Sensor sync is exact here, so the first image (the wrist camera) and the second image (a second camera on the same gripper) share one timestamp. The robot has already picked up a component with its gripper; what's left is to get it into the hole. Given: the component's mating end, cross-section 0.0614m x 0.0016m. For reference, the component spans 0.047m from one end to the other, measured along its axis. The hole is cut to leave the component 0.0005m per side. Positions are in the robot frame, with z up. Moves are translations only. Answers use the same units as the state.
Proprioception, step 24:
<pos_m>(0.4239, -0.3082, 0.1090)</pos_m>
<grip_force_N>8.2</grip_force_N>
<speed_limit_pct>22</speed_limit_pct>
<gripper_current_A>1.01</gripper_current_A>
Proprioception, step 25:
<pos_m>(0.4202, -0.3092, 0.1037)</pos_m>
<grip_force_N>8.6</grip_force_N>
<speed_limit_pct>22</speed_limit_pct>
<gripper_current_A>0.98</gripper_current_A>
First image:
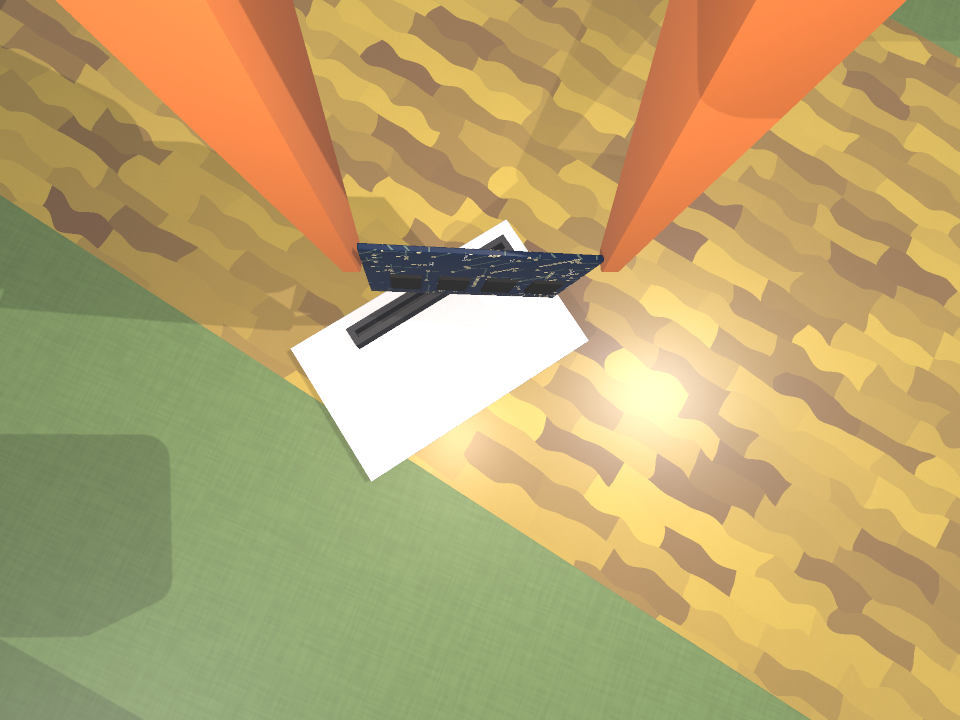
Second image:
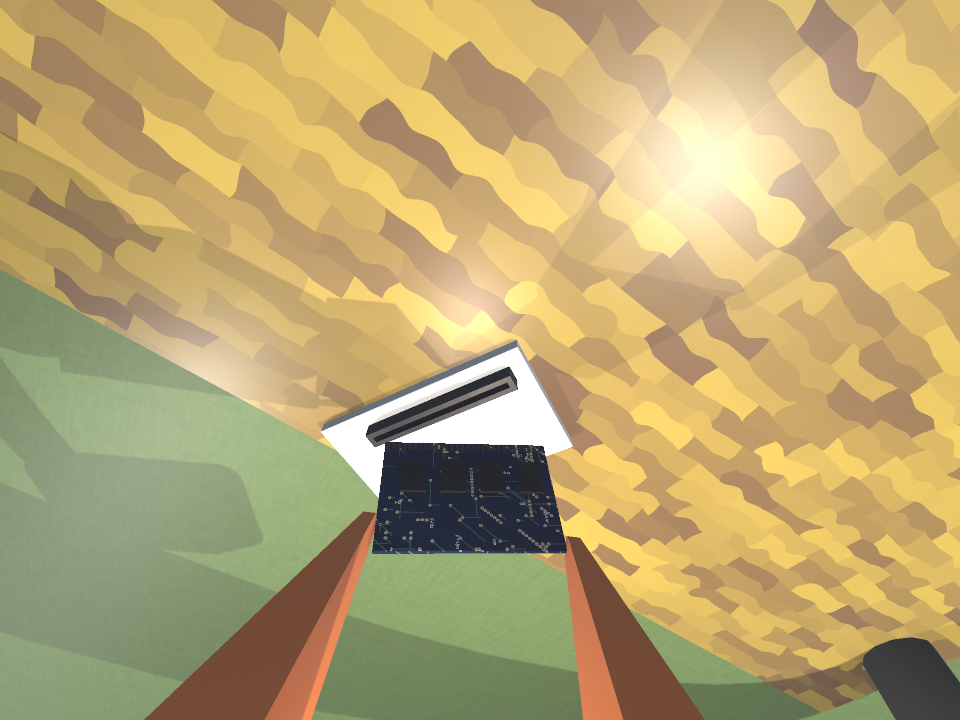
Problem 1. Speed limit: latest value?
22%
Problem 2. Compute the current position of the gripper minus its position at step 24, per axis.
(-0.0037, -0.0010, -0.0053)
